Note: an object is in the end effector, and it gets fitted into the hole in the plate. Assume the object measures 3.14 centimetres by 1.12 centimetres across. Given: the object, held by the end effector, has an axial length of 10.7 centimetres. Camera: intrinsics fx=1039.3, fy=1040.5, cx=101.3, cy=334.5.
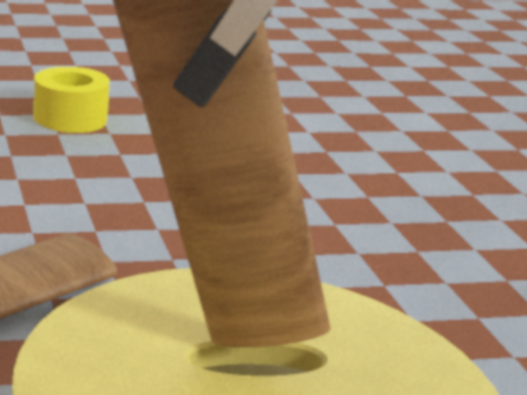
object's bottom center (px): [269, 334]
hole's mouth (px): [256, 356]
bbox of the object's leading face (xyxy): [211, 320, 329, 347]
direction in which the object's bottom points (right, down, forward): [0.29, 0.82, 0.50]
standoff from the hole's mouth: 7.0 mm
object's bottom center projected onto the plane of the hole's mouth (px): [265, 356]
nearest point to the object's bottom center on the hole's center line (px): [260, 333]
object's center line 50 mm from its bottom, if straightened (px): [302, 151]
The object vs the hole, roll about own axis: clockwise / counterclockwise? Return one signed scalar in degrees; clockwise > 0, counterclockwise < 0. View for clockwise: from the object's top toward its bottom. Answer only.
22
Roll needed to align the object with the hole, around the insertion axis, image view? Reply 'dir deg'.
ccw 22
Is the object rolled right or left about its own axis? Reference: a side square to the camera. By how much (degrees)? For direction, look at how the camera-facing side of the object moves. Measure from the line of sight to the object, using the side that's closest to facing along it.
left, 17°
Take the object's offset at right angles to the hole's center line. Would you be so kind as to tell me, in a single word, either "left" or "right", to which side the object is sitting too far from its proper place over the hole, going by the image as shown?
right
